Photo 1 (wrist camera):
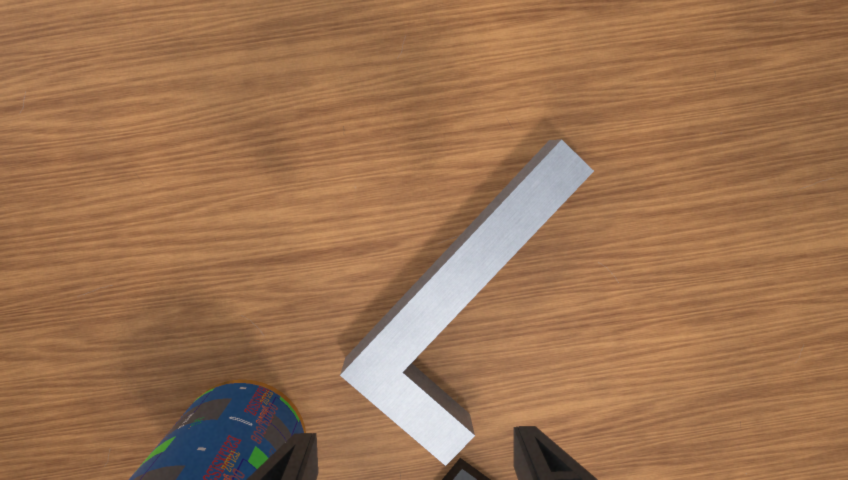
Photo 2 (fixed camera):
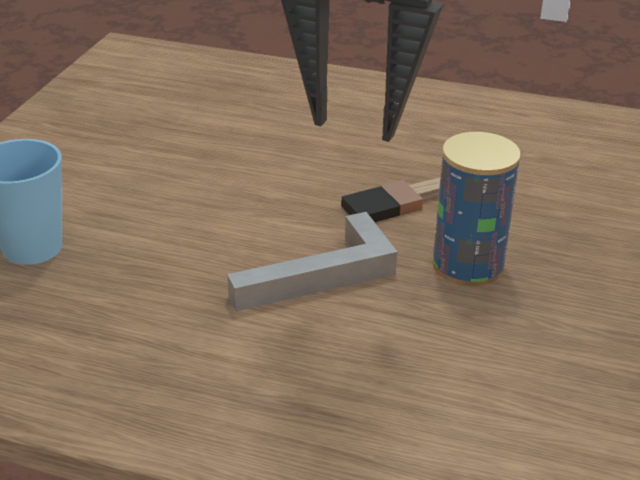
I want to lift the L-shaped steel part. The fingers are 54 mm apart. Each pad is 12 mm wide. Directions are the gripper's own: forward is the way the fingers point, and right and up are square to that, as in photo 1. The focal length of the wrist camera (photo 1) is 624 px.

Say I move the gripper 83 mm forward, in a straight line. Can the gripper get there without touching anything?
Yes

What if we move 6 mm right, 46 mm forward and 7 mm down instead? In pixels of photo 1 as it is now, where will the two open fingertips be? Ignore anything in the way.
(354, 406) and (508, 401)

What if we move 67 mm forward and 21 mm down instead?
(345, 420) and (484, 415)

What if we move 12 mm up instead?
(315, 411) and (513, 405)
